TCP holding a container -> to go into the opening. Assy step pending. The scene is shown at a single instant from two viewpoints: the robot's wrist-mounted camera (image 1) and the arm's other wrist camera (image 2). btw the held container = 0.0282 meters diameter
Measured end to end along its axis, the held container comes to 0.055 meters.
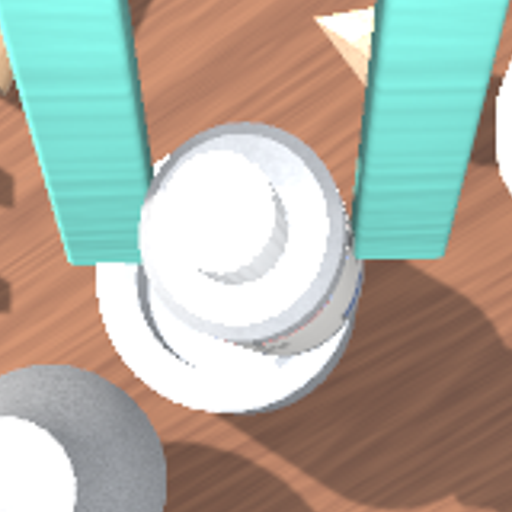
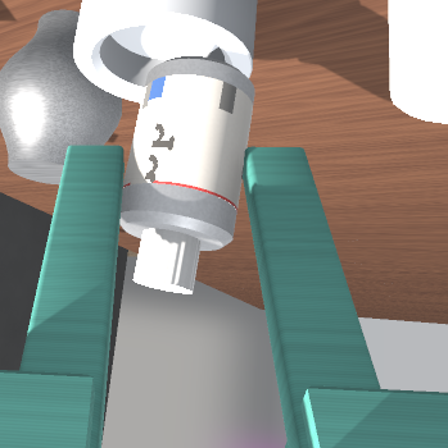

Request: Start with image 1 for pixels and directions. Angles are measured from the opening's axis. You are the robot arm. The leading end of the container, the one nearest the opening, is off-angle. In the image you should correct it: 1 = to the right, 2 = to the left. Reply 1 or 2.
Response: 2
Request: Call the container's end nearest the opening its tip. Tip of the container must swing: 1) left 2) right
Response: 1
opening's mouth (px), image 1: [224, 279]
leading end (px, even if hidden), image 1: [284, 275]
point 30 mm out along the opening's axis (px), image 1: [197, 248]
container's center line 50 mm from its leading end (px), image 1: [225, 220]
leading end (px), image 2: [200, 81]
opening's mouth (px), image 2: [160, 66]
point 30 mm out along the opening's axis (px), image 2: [146, 171]
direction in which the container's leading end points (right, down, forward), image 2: [0.22, -0.93, 0.29]
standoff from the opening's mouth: 3.0 mm
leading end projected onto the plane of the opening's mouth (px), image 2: [201, 70]
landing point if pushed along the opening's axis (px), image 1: [285, 278]
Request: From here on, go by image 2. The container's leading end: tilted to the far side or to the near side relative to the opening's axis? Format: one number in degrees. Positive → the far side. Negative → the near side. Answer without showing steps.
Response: -1
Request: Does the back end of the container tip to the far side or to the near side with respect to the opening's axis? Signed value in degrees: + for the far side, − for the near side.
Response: 1
